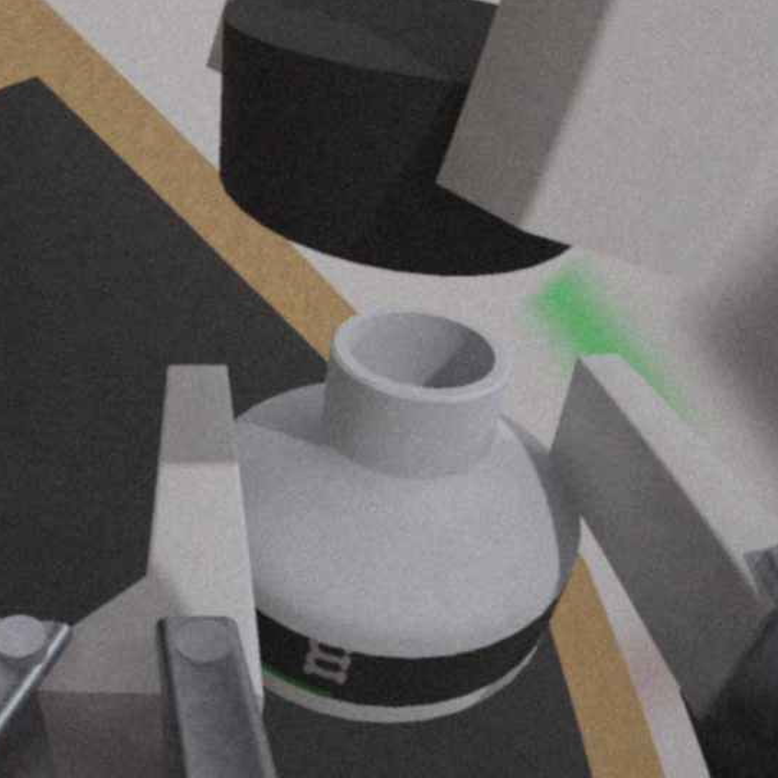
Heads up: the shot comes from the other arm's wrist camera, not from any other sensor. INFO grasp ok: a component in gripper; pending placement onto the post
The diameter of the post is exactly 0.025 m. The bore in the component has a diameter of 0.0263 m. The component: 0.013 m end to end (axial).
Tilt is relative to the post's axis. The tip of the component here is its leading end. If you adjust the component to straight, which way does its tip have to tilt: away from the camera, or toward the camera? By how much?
Toward the camera, 6.2 degrees

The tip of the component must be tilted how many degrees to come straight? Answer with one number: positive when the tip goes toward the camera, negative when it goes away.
+6.2°

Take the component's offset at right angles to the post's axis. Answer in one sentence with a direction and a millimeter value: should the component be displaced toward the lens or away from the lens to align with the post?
It should be displaced 32.7 mm away from the lens.

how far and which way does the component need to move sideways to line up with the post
4.1 mm right

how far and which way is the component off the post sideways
4.1 mm left

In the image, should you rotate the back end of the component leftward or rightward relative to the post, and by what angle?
Leftward, 2.2°

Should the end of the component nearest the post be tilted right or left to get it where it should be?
right

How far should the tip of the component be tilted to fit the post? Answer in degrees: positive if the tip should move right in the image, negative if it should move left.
+2.2°
